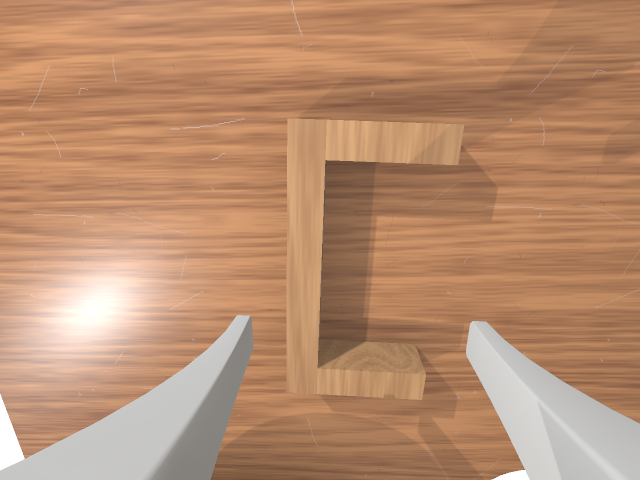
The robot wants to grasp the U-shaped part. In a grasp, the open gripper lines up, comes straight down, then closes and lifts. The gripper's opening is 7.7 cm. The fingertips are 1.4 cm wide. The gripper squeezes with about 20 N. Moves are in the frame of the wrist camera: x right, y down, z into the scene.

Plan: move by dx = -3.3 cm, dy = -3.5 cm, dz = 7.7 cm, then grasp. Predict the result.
It's held firmly, and lifts cleanly.

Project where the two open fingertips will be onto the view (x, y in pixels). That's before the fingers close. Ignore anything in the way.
(222, 237) and (354, 239)

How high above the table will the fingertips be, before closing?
0.6 cm
